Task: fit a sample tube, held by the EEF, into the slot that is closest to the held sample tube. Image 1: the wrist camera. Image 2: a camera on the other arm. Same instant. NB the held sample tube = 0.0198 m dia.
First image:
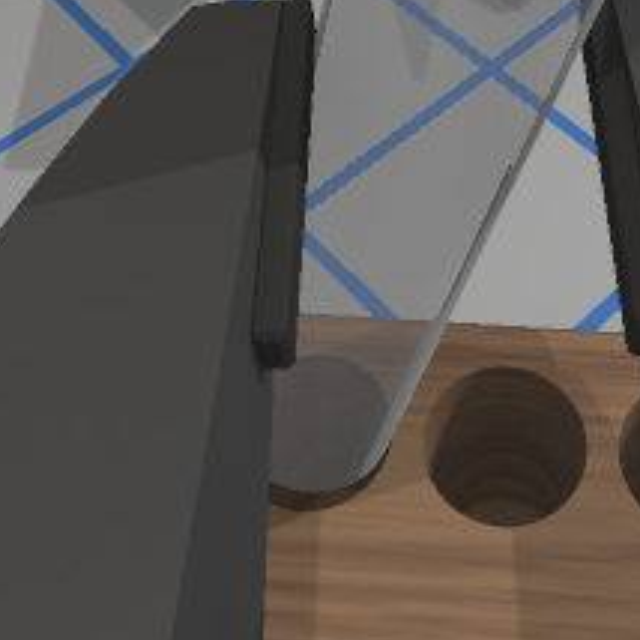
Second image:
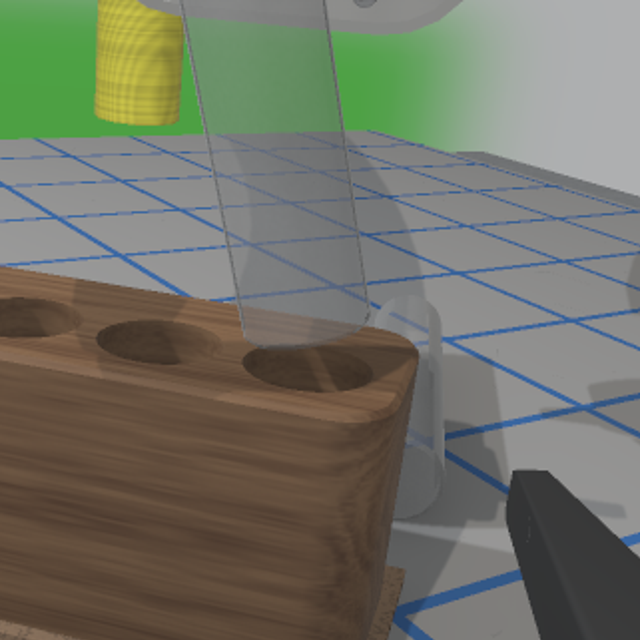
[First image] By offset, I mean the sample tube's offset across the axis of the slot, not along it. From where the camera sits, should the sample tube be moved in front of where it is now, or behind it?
behind

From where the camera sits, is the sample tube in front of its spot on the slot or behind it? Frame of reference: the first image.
in front

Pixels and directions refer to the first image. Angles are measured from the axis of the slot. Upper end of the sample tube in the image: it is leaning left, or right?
right

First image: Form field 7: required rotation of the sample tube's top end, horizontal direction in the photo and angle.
Left, 15°

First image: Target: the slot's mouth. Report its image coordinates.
(312, 429)

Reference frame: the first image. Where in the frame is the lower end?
(312, 414)

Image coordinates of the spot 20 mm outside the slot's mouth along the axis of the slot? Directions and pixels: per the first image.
(291, 355)

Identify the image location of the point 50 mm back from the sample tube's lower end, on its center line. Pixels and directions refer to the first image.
(396, 175)

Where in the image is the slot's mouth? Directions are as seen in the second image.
(307, 366)

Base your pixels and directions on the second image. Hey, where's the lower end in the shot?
(307, 329)

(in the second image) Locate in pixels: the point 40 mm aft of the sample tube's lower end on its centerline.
(261, 57)

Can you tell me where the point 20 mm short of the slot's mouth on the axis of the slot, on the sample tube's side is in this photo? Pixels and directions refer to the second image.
(322, 240)

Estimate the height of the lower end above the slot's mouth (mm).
5.8 mm

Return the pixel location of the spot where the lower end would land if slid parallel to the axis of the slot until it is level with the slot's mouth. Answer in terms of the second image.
(303, 364)

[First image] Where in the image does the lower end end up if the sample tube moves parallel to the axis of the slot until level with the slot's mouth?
(317, 434)
